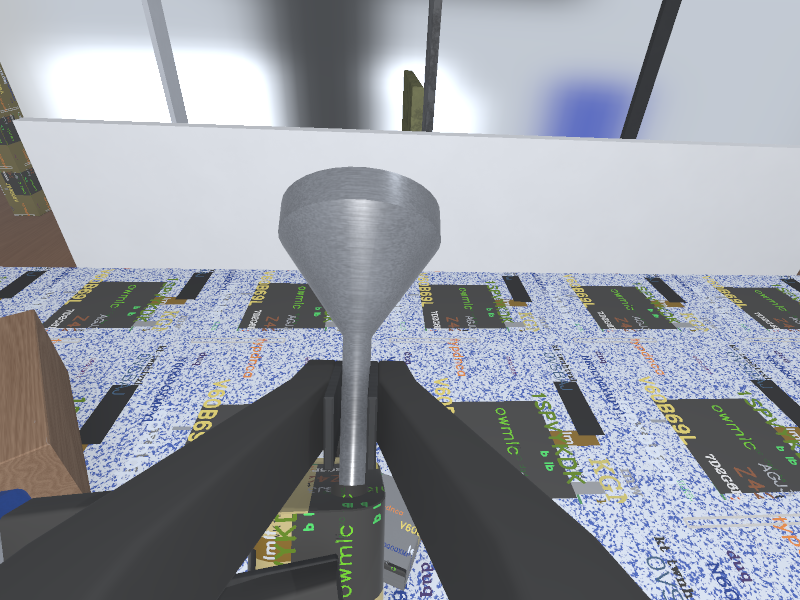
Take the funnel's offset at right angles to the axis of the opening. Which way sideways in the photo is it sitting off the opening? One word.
right

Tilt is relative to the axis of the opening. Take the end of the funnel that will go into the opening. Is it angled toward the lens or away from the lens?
Toward the lens

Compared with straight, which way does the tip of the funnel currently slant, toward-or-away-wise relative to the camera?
Toward the camera
